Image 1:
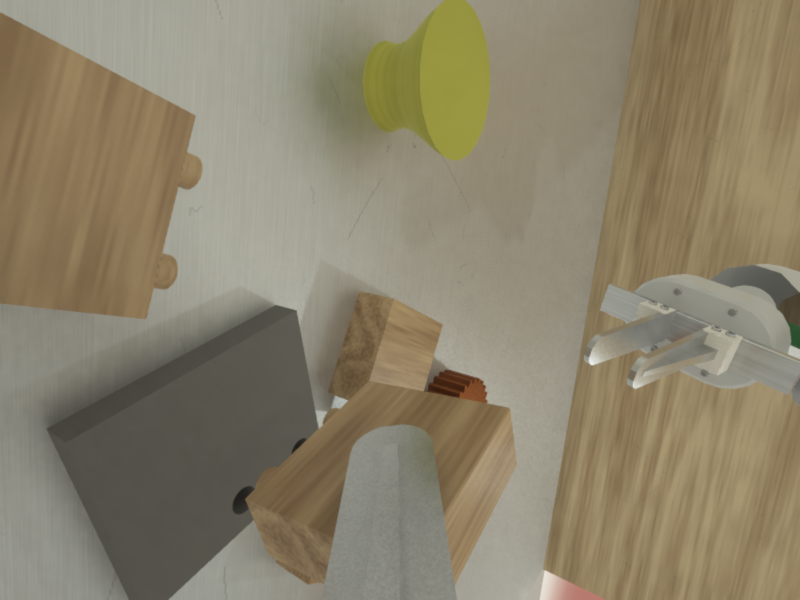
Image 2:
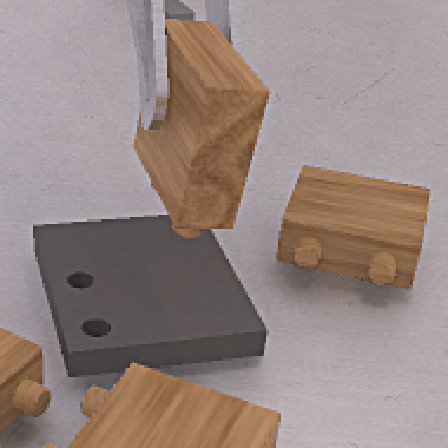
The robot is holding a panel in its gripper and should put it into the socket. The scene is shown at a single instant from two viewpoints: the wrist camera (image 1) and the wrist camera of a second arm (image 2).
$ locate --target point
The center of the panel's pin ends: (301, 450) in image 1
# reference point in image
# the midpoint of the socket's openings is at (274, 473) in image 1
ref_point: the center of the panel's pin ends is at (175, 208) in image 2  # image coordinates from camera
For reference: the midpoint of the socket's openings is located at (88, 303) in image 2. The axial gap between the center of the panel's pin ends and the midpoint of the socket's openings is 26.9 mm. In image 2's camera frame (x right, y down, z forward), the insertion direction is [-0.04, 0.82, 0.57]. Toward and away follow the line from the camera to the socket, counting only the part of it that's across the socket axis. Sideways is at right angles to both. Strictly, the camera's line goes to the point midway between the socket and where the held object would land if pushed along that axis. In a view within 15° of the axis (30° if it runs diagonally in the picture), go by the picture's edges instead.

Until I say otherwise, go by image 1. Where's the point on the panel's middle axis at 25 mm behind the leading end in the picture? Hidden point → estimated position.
(376, 475)
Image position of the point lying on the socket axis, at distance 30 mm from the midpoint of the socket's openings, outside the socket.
(342, 510)
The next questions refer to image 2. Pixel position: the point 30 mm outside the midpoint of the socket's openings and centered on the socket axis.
(90, 220)
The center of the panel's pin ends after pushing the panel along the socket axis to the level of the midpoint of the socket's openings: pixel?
(169, 280)
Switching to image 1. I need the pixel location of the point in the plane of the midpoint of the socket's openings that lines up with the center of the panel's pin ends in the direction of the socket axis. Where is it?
(236, 420)
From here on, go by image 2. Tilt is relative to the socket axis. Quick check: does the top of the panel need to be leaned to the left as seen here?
Yes.
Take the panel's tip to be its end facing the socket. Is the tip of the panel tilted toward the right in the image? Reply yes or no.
no
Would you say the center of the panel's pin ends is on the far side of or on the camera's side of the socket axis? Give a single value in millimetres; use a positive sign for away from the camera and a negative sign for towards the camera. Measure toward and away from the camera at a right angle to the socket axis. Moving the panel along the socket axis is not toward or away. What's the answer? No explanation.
+14.9
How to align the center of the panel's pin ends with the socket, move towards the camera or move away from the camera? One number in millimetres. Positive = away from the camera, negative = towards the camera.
-14.9
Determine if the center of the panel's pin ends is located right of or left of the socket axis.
right
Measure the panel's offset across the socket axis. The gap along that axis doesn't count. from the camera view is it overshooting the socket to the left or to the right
to the right
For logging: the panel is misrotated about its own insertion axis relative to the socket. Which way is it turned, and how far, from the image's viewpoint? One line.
counterclockwise 2 degrees
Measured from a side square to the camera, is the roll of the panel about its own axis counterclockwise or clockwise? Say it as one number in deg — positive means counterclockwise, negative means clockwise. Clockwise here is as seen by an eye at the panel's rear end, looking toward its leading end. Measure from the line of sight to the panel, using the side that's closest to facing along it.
+23
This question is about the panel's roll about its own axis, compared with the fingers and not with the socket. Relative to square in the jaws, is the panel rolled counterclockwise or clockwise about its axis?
counterclockwise
